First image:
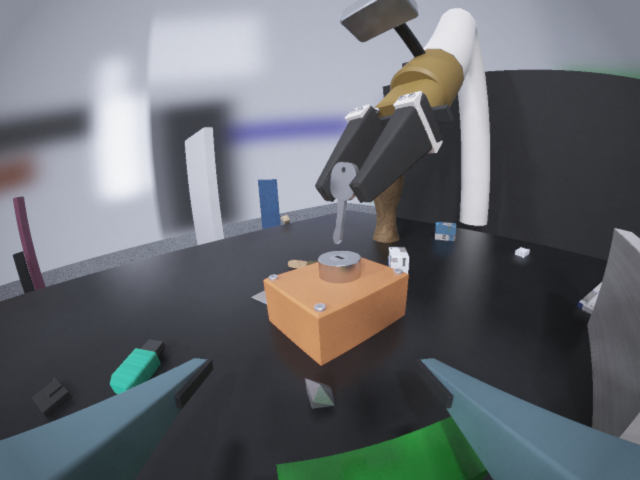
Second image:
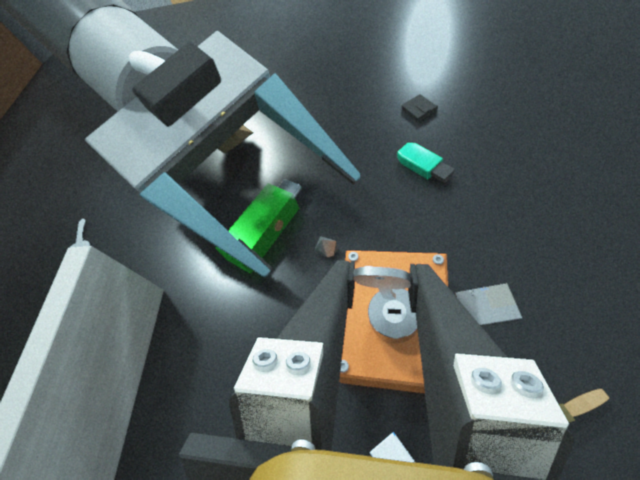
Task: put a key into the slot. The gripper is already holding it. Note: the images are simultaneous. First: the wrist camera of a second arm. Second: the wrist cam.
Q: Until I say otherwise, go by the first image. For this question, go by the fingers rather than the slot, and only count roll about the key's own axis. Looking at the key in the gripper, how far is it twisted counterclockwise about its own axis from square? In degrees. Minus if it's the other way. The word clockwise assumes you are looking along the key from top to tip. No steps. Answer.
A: -3
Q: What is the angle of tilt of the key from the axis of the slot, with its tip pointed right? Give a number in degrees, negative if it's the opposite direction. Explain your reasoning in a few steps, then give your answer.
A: Tip at (336, 243)
50 mm back along its center line: (345, 167)
If it were straight, that would be at (333, 166)
The difference has a component of 12.4 px right
At about 1.6 px/mm, that's 12.4 / 1.6 = 7.8 mm
Its top leans asin(7.8 / 50) = 9° that way, so its tip points left
Final answer: -9
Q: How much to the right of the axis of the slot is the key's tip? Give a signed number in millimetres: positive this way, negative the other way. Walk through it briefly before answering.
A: Tip at (336, 243), slot at (339, 257)
Gap along the axis ≈ 11.5 mm
Pushed straight in, it lands at (337, 259)
Its miss has a component of 2.4 px left
Scale that way ≈ 1.47 px/mm
Offset = 2.4 / 1.47 = 1.6 mm
Final answer: -1.6
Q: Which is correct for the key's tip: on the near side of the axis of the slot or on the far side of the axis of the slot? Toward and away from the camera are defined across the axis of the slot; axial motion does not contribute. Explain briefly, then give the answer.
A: The first image: tip at (336, 243), slot at (339, 257)
The second image: tip at (390, 297), slot at (394, 311)
Let g be the gap along the axis, d the offset away from the first image's camera, and s the offset to the right in the first image
s ≈ -1.6 mm
In the first image it looks 9.4 mm out along the axis: 0.94 g + 0.35 d = 9.4
In the second image it looks 7.3 mm out along the axis: 0.3 g - 0.65 d - 0.7 s = 7.3
Solving: g = 11.6 mm, d = -4.2 mm
Final answer: Near side
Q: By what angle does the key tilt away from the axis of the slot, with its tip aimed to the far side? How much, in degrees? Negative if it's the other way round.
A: -2
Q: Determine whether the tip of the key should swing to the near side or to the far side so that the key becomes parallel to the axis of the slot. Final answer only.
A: Far side
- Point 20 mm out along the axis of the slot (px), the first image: (338, 229)
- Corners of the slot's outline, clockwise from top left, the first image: (334, 256), (337, 255), (345, 258), (341, 259)
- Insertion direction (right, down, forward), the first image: [0.06, 0.95, 0.29]
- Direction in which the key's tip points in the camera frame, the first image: [-0.10, 0.96, 0.27]
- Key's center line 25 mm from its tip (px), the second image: (385, 287)
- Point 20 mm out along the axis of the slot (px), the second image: (394, 299)
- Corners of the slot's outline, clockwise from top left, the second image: (387, 308), (401, 309), (401, 314), (387, 313)
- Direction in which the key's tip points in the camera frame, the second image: [0.28, 0.36, 0.89]
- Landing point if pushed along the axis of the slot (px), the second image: (390, 304)
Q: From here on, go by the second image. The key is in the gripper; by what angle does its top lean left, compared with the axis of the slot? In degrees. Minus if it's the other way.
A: 5
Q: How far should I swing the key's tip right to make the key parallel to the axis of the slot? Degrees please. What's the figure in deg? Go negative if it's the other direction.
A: -5
